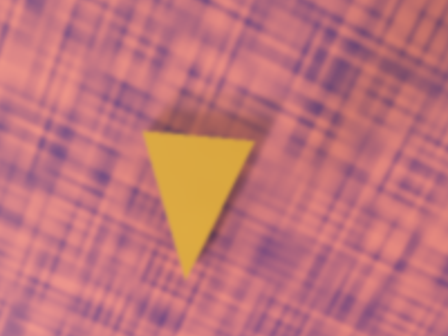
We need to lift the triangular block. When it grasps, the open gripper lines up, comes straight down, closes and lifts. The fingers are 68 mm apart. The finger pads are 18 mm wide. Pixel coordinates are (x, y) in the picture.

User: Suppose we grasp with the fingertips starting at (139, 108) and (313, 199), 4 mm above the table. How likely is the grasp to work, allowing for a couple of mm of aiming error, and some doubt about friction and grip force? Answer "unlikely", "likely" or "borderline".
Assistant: borderline
